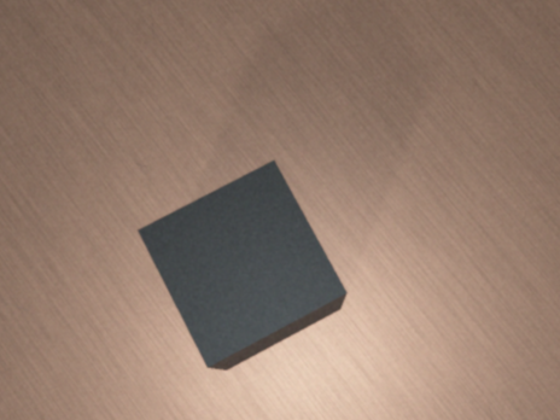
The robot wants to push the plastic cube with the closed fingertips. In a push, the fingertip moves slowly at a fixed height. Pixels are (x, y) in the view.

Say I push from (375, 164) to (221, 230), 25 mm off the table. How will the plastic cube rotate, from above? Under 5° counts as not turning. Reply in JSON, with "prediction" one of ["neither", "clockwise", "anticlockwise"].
{"prediction": "anticlockwise"}
